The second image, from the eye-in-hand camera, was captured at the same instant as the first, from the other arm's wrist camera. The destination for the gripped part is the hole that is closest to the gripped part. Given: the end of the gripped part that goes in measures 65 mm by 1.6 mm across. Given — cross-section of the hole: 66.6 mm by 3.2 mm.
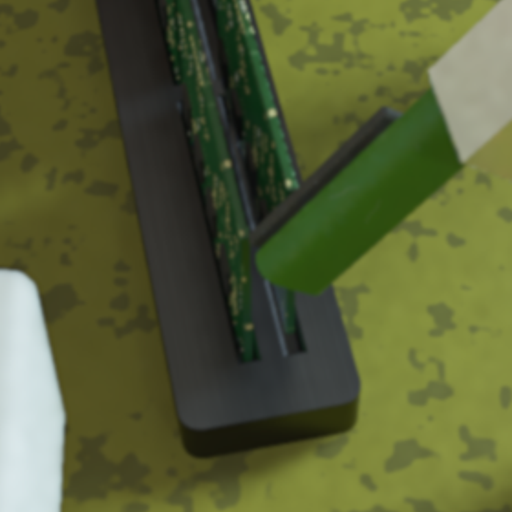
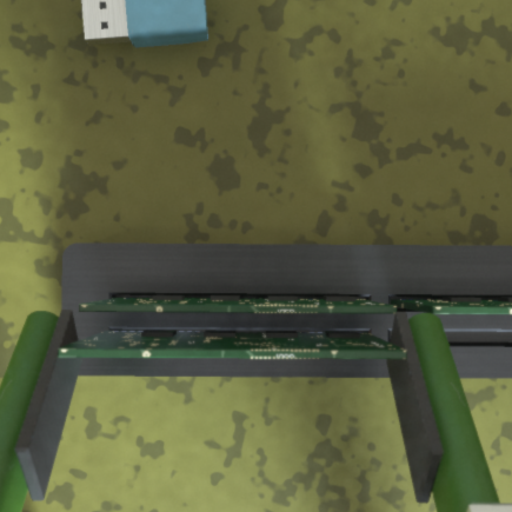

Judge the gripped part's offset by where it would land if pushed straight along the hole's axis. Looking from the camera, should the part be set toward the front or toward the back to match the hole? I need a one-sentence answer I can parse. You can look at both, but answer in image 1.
It should be set toward the back.
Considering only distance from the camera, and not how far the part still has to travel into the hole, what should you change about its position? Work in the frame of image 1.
Move it farther from the camera
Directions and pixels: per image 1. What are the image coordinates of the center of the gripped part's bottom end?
[254, 199]
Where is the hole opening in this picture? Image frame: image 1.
[259, 214]
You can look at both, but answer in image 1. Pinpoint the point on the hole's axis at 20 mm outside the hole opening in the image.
[258, 150]
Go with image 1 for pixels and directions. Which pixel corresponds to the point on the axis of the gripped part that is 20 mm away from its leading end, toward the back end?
[253, 133]
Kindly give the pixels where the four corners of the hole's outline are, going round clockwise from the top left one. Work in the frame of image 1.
[220, 96], [235, 93], [303, 350], [287, 353]
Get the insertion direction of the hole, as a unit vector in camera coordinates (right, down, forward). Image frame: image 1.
[0.03, 0.59, 0.81]
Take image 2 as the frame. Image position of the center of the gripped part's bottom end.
[236, 334]
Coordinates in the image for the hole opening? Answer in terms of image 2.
[239, 336]
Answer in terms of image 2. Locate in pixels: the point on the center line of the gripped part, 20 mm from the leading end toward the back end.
[234, 342]
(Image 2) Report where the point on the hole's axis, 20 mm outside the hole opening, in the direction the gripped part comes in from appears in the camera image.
[238, 344]
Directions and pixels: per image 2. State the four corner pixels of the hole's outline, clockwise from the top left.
[111, 329], [368, 331], [368, 343], [111, 341]
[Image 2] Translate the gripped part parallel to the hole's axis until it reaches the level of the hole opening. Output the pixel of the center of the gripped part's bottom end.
[237, 332]
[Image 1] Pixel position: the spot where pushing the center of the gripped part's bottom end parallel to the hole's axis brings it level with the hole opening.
[255, 218]
